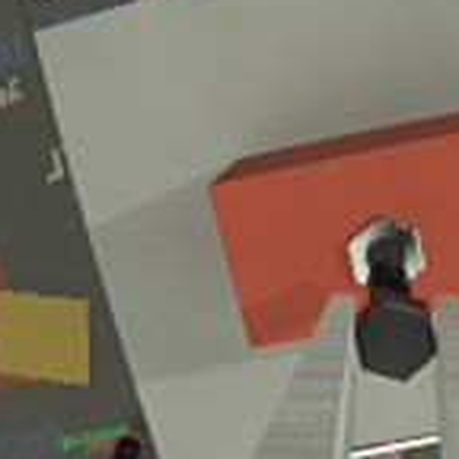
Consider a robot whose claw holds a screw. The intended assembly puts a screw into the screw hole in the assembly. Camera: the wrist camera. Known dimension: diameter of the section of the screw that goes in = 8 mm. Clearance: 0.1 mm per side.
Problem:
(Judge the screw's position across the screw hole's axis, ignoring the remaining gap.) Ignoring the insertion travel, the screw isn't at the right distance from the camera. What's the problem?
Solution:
It's too far from the camera.

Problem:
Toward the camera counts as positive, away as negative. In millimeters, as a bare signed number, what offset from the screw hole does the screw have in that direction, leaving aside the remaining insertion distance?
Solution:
-2

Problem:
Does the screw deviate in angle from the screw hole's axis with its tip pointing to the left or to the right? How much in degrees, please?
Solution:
5° left

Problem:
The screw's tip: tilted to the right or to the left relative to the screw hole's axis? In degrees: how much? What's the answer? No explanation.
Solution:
5° left

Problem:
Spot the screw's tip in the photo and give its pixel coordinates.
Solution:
(387, 279)

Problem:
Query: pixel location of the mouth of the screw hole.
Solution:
(385, 256)

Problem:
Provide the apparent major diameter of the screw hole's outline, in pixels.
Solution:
42

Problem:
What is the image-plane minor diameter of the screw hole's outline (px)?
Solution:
40

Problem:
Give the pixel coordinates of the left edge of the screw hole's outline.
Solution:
(365, 252)

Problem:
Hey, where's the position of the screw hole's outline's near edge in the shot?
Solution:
(389, 237)

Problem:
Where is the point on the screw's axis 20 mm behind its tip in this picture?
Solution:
(392, 313)

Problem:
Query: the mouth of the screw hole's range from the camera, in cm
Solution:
19.8 cm

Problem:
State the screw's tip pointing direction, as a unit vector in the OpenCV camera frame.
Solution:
[-0.04, -0.35, 0.94]

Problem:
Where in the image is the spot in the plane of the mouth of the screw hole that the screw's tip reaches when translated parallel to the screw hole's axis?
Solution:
(390, 266)

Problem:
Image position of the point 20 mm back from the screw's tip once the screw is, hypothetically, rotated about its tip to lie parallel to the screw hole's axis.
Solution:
(380, 313)
